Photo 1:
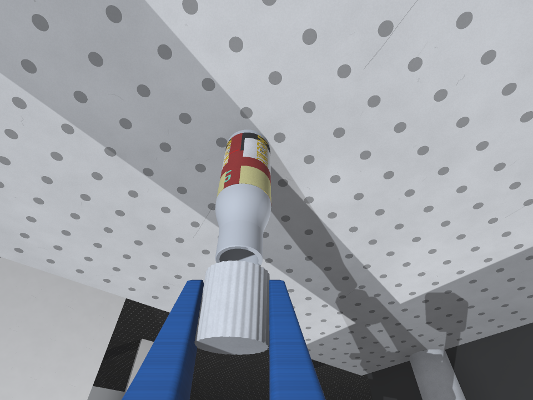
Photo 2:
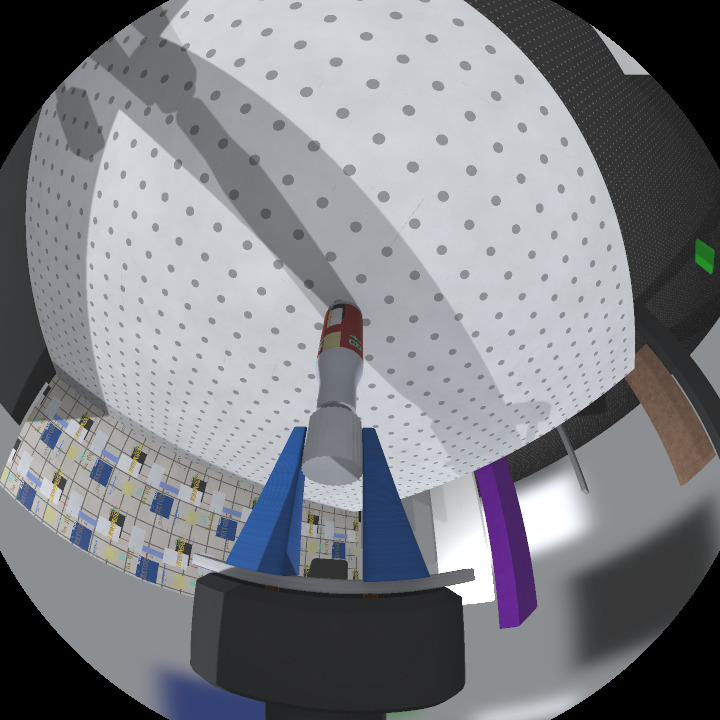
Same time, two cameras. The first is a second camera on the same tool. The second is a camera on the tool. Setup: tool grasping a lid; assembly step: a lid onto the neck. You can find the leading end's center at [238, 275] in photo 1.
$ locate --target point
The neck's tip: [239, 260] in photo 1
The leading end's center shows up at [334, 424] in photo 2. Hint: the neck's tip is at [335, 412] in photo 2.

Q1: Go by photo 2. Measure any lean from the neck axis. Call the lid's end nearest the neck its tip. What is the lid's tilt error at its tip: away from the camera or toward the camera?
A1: The tip is off by 8° away from the camera.
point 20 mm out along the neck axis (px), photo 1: [235, 299]
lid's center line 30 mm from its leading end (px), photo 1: [231, 346]
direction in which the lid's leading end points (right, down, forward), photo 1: [0.02, -0.77, 0.63]
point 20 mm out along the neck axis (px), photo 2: [333, 443]
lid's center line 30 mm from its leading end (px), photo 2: [332, 472]
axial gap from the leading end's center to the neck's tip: 8.2 mm
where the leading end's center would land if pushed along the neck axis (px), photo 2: [335, 412]
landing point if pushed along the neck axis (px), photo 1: [239, 260]

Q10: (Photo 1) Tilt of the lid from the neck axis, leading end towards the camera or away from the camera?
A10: towards

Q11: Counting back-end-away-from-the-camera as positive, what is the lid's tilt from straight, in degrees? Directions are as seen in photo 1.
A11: 8 degrees
